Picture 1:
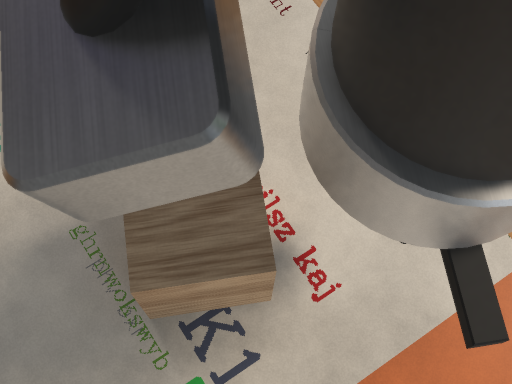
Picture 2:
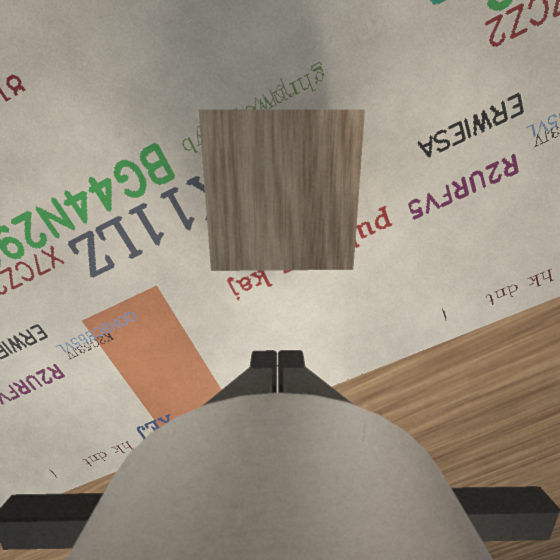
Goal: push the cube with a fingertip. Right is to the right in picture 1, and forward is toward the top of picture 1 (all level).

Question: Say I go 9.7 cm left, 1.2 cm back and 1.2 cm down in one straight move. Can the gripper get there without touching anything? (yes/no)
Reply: no
